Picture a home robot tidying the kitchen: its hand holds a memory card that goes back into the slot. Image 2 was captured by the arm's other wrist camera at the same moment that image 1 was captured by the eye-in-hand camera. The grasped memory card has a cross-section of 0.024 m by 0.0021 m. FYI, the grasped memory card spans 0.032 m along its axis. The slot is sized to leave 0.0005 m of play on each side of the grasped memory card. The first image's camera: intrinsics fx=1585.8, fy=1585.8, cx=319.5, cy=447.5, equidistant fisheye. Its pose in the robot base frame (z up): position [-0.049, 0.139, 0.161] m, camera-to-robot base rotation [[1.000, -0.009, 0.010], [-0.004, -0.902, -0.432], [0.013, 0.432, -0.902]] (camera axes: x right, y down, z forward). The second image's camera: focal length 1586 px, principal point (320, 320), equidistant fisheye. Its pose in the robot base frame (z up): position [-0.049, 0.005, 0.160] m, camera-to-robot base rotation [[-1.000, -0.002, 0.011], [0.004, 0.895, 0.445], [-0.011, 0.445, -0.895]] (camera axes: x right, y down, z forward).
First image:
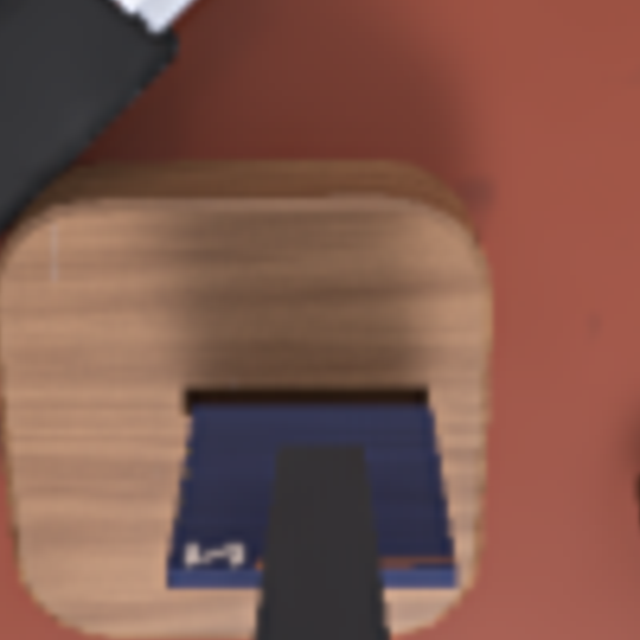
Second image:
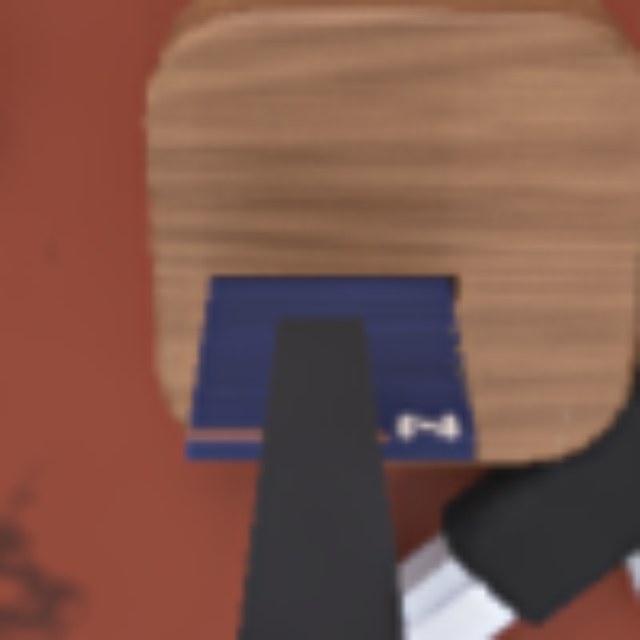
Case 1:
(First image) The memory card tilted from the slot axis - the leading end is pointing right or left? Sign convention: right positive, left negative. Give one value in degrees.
1
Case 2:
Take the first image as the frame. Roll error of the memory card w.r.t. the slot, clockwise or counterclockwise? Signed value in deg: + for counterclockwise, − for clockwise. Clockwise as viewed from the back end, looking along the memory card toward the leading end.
0
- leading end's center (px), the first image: (312, 415)
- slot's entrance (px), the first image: (305, 401)
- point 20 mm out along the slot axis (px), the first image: (306, 491)
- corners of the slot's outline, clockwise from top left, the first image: (181, 388), (430, 385), (429, 414), (182, 416)
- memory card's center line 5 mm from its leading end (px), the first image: (312, 437)
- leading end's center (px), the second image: (329, 287)
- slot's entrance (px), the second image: (336, 290)
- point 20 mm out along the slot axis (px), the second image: (335, 385)
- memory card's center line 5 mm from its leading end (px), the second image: (329, 309)
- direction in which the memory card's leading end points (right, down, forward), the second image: [0.00, -0.44, 0.90]
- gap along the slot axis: 1.5 mm
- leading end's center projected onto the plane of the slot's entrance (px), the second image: (329, 281)
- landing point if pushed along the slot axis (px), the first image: (312, 409)
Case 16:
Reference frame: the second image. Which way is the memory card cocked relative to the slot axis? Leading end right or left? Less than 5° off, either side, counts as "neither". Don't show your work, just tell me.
neither
